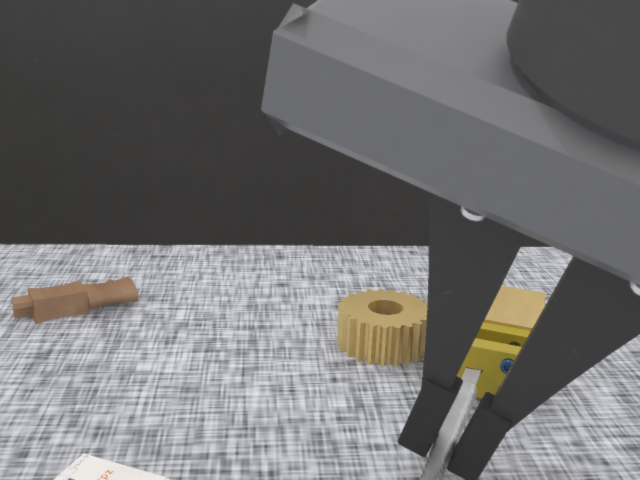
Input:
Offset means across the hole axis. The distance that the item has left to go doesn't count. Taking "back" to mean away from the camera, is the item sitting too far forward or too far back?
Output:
too far forward

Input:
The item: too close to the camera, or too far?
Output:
Too close

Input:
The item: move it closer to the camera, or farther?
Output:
Farther
